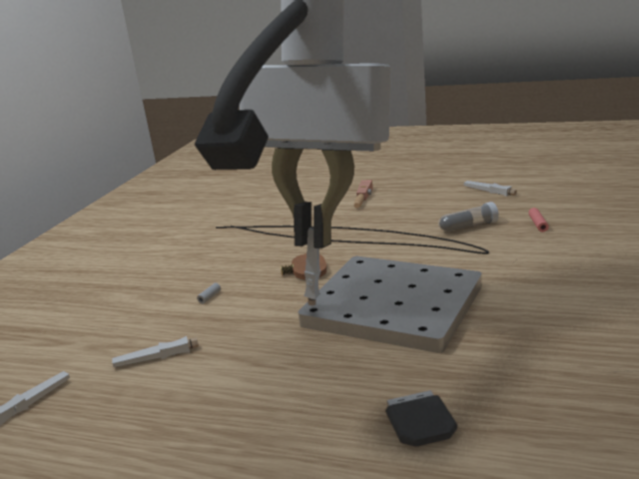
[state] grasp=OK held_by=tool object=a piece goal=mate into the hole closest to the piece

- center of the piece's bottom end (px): (311, 303)
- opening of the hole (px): (313, 309)
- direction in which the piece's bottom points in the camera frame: [-0.02, 0.91, 0.41]
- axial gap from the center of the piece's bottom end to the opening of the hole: 3.5 mm
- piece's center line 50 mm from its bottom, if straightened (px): (304, 246)
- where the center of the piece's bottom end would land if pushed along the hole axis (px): (312, 307)
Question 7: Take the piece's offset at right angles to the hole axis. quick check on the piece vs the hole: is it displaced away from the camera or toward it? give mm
away from the camera, 4.2 mm
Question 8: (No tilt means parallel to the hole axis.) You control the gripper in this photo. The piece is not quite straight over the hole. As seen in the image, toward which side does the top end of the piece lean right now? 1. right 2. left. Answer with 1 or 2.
1
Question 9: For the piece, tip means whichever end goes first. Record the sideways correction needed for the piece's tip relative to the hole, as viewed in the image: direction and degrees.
Right, 7.4°
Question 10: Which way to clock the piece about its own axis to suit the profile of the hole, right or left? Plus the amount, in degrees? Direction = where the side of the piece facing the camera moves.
Can't tell exactly from this view: somewhere between 14.0° left and 36.0° right. I'd look again from closer, or from another side.
